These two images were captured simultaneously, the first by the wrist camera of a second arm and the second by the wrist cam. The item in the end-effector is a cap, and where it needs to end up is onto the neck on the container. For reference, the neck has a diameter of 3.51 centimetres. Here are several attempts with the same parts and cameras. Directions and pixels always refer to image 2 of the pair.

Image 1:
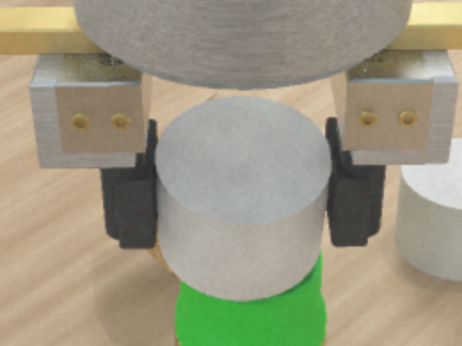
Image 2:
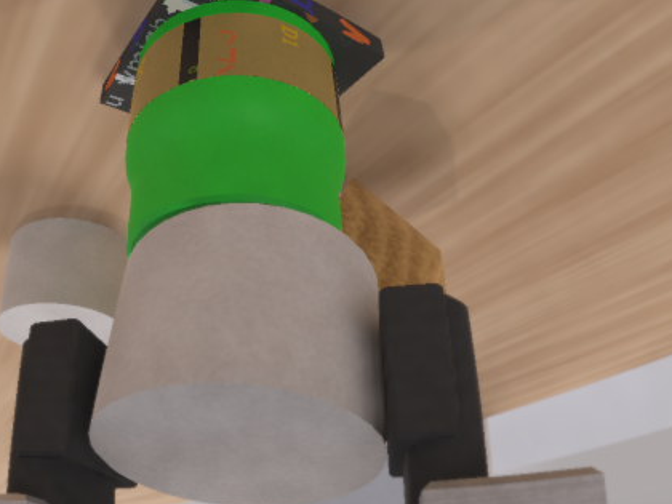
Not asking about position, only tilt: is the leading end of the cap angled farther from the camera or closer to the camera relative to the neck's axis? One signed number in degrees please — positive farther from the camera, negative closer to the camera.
12

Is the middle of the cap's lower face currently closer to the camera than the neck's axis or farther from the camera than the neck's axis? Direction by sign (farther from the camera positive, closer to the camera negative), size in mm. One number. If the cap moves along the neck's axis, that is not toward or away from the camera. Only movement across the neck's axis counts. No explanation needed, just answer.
-1.1
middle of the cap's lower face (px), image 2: (250, 294)
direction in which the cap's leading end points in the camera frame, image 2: [0.07, -0.84, 0.53]

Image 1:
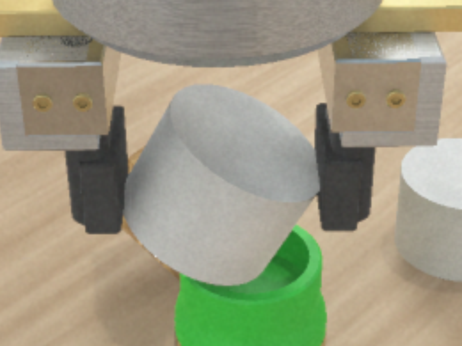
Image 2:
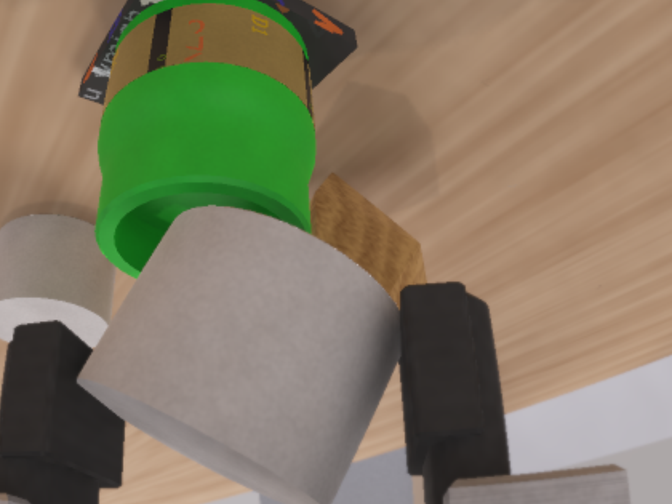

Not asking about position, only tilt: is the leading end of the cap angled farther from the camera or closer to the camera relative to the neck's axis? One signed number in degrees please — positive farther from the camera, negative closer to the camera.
-4

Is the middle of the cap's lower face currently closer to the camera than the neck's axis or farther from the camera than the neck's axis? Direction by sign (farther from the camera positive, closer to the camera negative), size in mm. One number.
-3.0
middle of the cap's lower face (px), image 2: (286, 289)
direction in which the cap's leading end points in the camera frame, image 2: [0.46, -0.85, 0.26]

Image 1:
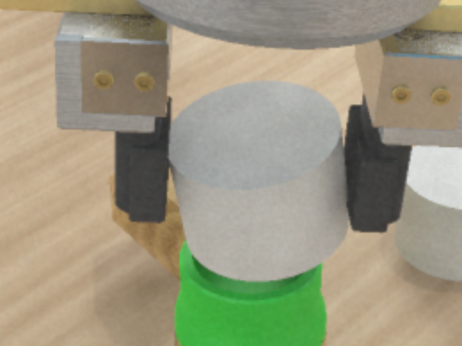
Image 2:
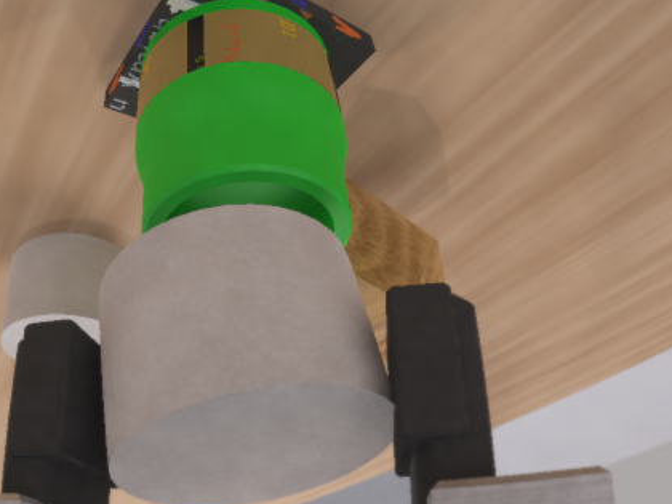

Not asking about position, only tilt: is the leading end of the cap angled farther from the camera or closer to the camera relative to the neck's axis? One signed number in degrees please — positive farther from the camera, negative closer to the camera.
6

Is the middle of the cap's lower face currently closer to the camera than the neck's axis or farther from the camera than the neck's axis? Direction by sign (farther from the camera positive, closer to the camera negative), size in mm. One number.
-1.0
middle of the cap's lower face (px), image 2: (225, 294)
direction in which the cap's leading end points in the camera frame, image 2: [-0.17, -0.85, 0.51]

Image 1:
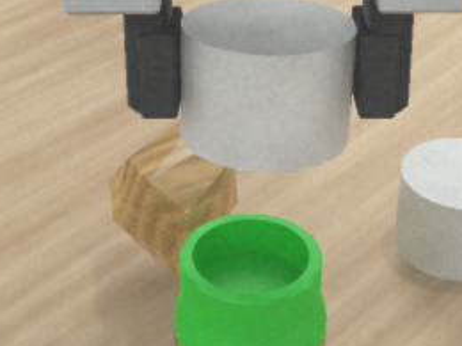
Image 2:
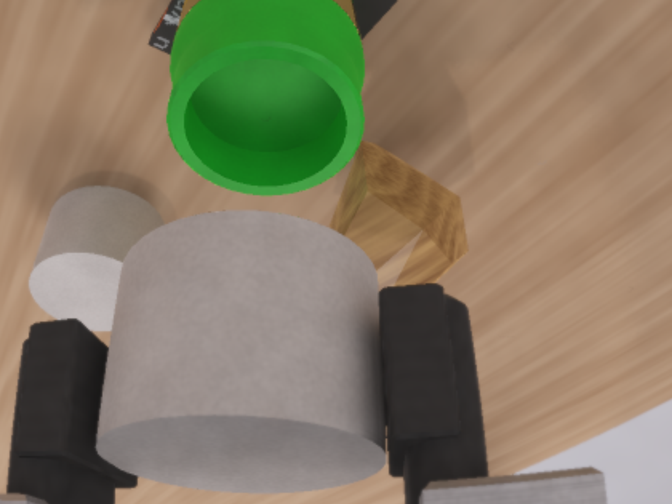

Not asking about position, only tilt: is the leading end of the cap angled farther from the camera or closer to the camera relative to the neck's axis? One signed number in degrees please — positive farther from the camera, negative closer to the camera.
-7

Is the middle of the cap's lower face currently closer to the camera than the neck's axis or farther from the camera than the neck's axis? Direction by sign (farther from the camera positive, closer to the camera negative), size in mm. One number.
7.4
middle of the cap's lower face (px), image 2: (249, 287)
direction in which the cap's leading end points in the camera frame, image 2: [0.04, -0.91, 0.41]
